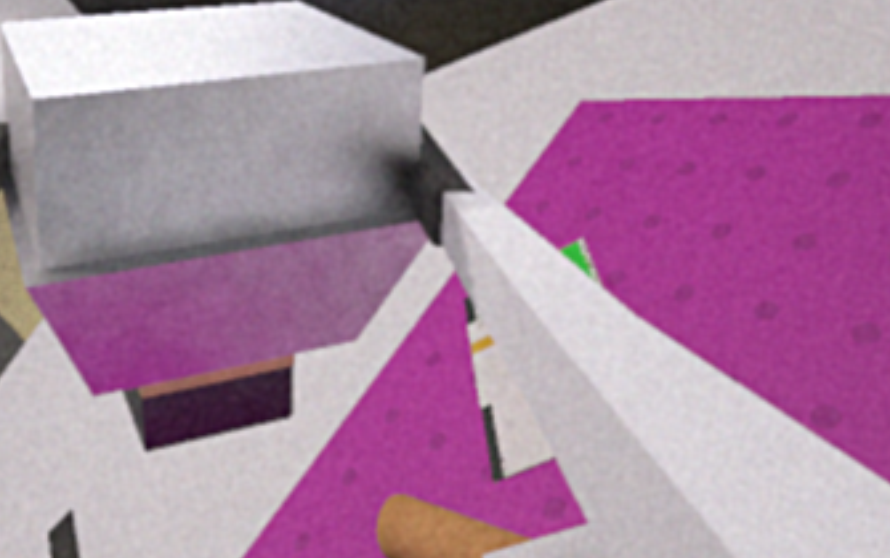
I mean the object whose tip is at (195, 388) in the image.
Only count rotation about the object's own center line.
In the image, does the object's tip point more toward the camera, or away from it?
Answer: Away

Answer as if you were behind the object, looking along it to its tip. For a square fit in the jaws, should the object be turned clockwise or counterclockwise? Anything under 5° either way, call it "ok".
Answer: Clockwise

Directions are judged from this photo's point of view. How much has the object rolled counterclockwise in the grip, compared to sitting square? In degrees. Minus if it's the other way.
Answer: 18

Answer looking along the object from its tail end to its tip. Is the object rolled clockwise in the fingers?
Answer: No
